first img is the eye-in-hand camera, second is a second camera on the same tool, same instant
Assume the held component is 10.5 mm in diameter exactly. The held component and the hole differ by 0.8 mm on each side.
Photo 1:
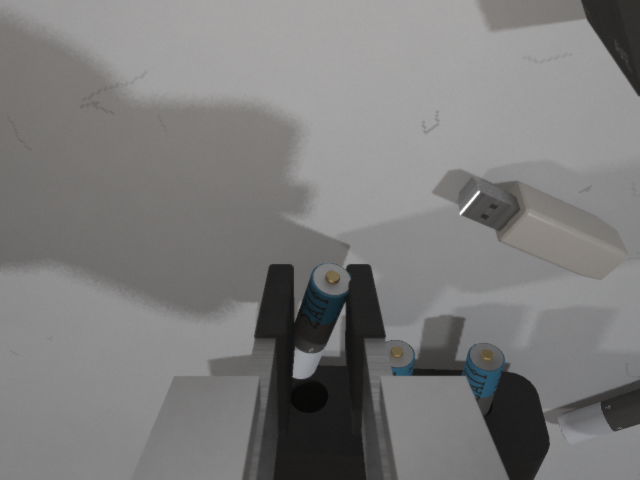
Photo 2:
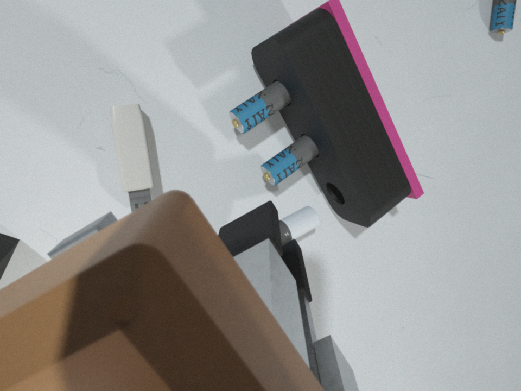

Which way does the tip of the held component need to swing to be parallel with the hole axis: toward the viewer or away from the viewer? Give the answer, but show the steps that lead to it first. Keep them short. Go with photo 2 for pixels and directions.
If it were straight, the held component would be seen about 73° from end-on
It's seen about 61° from end-on
Its tail end leans 73 - 61 = 12° toward the viewer, so its tip points away from the viewer
Final answer: Toward

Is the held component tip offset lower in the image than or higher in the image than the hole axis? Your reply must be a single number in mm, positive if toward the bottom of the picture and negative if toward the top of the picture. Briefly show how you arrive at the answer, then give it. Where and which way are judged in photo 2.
Tip at [312, 216], hole at [335, 193]
Gap along the axis ≈ 14.1 mm
Pushed straight in, it lands at [335, 198]
Its miss has a component of 3.8 px toward the bottom of the picture
Scale that way ≈ 2.2 px/mm
Offset = 3.8 / 2.2 = 1.7 mm
Final answer: 1.7

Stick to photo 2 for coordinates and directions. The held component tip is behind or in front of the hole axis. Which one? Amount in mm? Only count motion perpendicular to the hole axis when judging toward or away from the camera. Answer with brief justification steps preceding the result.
Photo 2: tip at [312, 216], hole at [335, 193]
Photo 1: tip at [299, 363], hole at [309, 395]
Let g be the gap along the axis, d the offset away from photo 2's camera, and s the offset downward in photo 2
s ≈ 1.7 mm
In photo 2 it looks 14.2 mm out along the axis: 0.93 g + 0.38 d = 14.2
In photo 1 it looks 9.5 mm out along the axis: 0.55 g + 0.78 d - 0.31 s = 9.5
Solving: g = 14.1 mm, d = 2.9 mm
Final answer: Behind, 2.9 mm
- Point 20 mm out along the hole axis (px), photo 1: [308, 357]
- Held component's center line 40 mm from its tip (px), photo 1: [328, 288]
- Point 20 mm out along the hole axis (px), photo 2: [301, 219]
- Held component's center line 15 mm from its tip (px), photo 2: [285, 230]
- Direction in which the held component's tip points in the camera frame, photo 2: [0.83, -0.40, 0.40]
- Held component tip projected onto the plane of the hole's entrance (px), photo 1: [300, 390]

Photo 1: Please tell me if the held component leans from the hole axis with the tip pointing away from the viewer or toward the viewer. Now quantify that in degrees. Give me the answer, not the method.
Away, 8 deg

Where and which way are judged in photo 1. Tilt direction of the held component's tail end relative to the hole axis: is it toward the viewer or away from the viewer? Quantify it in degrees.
Toward, 8 deg
